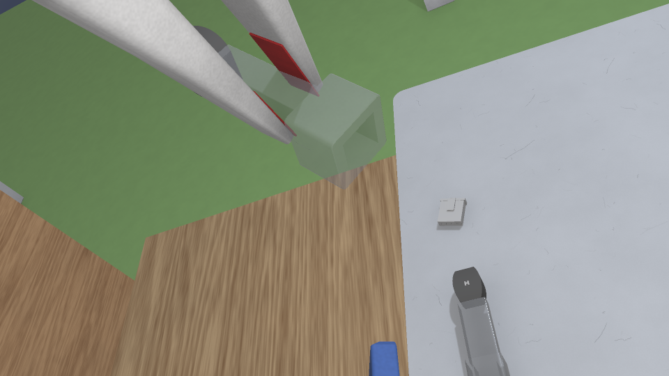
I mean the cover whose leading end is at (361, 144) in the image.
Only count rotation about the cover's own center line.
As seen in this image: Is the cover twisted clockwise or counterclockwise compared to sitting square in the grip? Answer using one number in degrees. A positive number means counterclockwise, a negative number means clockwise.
-18
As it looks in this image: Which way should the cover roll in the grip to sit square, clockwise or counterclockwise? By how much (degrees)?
counterclockwise, 18°
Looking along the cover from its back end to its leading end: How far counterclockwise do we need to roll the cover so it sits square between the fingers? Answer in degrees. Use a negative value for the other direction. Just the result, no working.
-18
